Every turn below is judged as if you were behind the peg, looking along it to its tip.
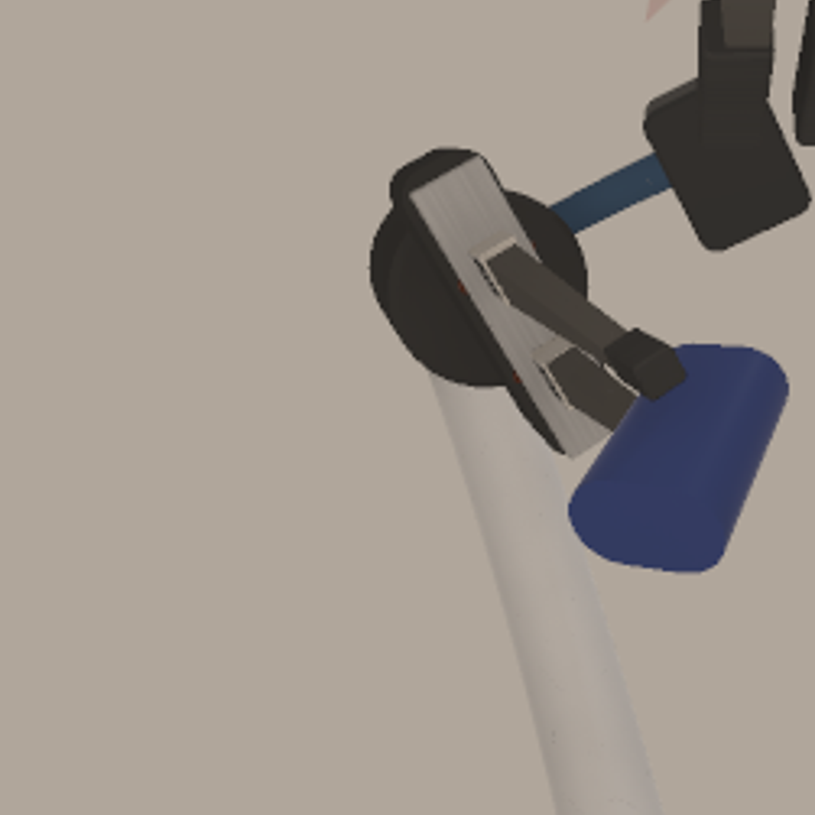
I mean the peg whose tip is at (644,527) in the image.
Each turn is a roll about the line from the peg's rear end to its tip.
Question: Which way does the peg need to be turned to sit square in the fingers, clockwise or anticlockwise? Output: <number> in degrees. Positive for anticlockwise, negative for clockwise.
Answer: -19.1
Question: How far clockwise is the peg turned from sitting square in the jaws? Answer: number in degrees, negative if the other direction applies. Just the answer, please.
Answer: -19.1
